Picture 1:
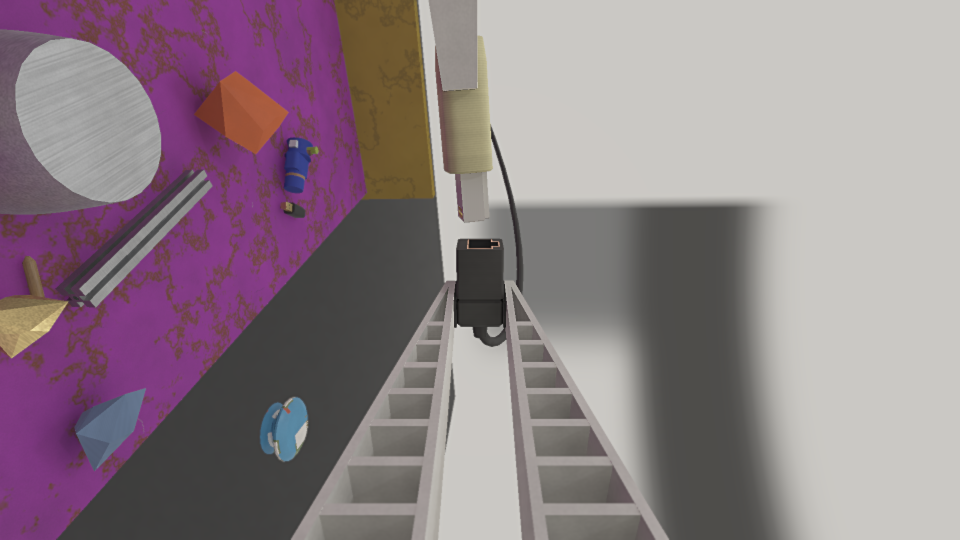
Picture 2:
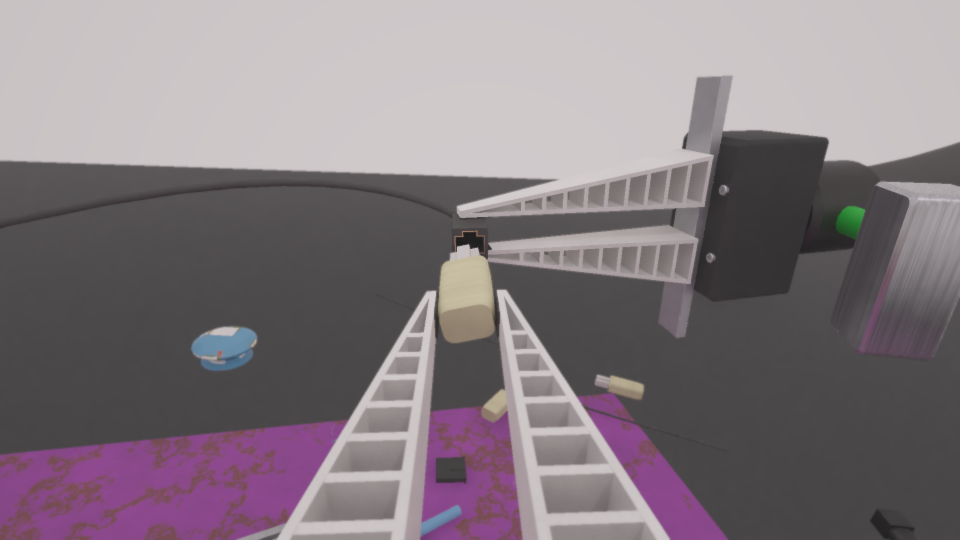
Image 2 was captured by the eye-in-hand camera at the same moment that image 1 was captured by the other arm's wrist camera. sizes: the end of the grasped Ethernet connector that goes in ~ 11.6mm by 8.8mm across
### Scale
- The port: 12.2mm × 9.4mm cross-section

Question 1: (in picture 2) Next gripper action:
Swing the grasped Ethernet connector's rear end 4° toward the camera, pivoting on its leading end. Roll it 11° clockwise, as seen from its rear end. Move the grasped Ethernet connector 1.9 mm right and 2.8 mm toward the camera. Then slide it straight in.
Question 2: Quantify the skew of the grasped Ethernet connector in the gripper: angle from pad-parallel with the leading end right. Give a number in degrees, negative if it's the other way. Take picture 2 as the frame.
0
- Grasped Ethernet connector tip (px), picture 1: (471, 218)
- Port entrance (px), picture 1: (480, 244)
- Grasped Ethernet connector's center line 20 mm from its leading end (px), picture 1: (466, 154)
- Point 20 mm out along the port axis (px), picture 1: (480, 180)
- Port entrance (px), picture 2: (470, 244)
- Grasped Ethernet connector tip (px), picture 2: (465, 257)
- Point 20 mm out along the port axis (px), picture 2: (470, 261)
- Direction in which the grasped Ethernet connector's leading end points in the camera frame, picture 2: [-0.04, -0.43, 0.90]
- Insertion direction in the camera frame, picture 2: [-0.04, -0.37, 0.93]
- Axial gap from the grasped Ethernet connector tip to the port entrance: 7.8 mm
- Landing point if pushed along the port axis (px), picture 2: (465, 251)
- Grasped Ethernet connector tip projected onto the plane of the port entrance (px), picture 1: (471, 242)
